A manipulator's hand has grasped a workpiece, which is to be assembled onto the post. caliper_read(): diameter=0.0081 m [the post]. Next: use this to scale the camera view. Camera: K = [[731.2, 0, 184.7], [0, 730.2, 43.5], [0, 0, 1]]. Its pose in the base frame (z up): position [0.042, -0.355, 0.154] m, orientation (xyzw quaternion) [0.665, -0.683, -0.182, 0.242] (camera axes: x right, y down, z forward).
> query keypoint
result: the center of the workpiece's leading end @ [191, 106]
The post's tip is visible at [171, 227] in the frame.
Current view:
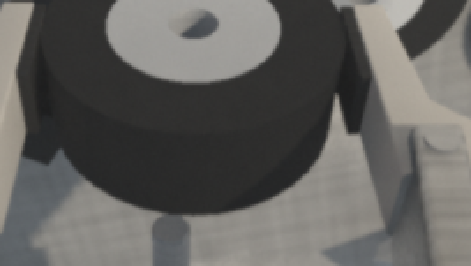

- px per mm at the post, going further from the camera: 4.0
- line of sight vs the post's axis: 36 deg
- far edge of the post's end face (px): [171, 214]
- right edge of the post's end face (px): [187, 228]
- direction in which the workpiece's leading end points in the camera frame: [-0.01, 0.77, 0.64]

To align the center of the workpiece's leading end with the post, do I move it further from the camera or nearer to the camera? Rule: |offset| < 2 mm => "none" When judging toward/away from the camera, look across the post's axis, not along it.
nearer

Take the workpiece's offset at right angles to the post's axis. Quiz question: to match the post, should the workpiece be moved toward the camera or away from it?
Toward it
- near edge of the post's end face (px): [170, 241]

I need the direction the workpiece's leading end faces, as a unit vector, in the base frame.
[-1.00, 0.00, -0.09]
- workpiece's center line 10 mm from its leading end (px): [192, 65]

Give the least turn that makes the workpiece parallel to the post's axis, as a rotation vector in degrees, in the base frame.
[0, 0, 0]

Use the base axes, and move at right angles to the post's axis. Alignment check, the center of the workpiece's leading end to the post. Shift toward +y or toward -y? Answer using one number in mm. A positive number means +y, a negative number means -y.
4
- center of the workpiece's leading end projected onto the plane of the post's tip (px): [189, 216]
